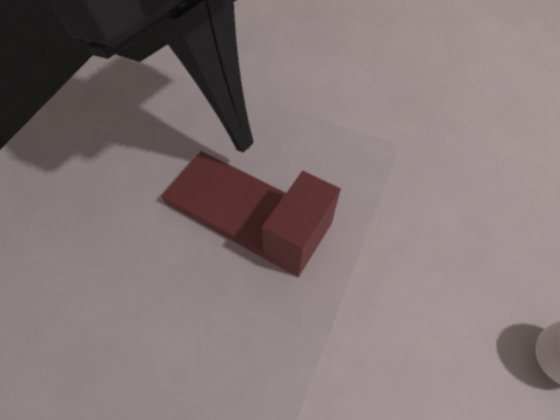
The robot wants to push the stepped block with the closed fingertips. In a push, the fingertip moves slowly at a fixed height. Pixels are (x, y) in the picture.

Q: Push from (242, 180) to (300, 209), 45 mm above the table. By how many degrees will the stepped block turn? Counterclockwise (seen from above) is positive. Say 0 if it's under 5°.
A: 0
